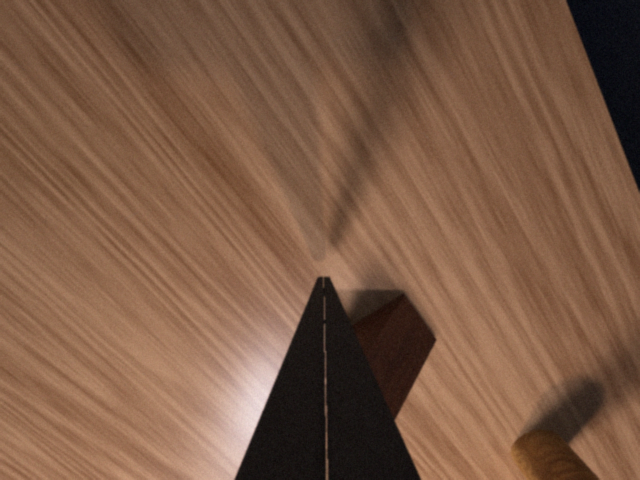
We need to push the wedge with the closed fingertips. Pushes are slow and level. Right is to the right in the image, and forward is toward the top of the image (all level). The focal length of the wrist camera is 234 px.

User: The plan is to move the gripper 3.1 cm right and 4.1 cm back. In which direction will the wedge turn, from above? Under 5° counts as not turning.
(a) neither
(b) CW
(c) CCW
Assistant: a

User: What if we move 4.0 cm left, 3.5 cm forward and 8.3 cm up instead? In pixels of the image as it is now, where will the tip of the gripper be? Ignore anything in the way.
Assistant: (154, 293)

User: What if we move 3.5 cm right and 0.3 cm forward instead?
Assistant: (382, 277)

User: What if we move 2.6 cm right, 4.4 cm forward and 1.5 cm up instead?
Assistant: (376, 213)
